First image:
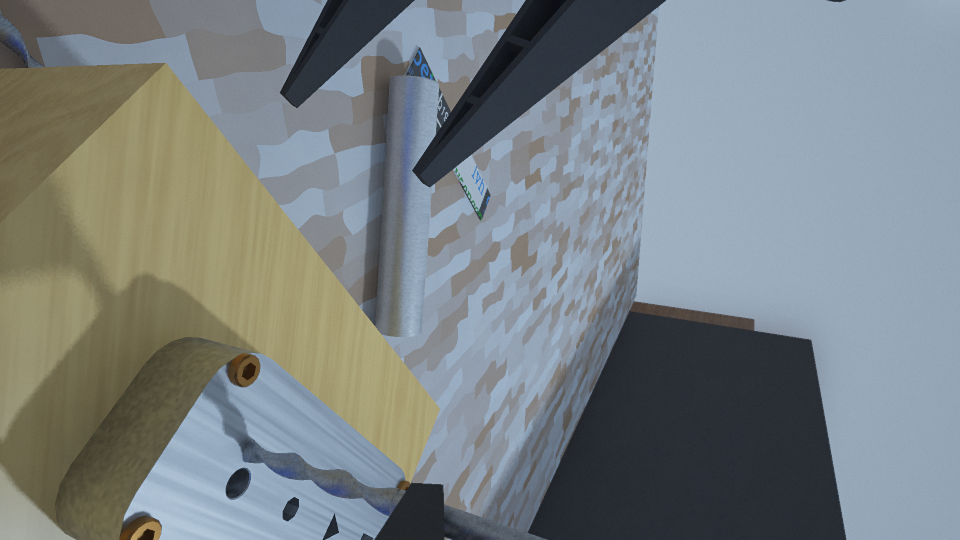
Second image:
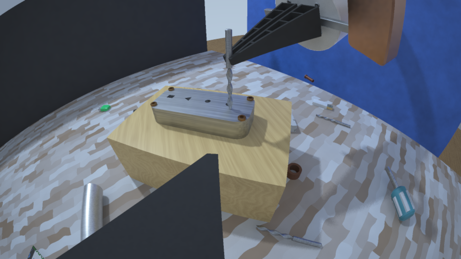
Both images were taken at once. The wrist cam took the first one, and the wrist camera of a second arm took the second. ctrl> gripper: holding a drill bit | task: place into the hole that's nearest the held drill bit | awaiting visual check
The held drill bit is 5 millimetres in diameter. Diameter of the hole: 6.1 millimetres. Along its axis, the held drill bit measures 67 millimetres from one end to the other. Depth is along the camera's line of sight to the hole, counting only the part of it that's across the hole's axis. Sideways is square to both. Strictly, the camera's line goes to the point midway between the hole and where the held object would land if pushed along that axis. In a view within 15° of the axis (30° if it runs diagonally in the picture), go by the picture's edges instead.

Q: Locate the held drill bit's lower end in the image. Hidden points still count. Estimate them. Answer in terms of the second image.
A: x=229, y=108
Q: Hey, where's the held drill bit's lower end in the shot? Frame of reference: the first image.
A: x=248, y=450
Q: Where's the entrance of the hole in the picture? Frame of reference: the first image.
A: x=238, y=483
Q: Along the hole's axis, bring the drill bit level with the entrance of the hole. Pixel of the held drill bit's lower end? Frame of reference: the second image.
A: x=229, y=108
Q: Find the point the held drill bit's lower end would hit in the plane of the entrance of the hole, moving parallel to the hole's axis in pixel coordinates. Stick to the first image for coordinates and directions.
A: x=247, y=449
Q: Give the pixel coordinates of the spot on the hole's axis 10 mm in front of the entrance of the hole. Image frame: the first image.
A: x=274, y=497
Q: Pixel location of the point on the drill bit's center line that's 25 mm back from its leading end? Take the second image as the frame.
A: x=229, y=82
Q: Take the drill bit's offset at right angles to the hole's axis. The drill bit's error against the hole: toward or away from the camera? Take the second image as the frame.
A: Toward
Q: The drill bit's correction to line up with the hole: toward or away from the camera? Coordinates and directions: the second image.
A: Away
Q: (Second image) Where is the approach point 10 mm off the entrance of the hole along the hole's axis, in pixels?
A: x=229, y=94
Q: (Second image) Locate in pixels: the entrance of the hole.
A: x=229, y=104
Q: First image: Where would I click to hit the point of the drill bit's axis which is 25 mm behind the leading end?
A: x=343, y=484
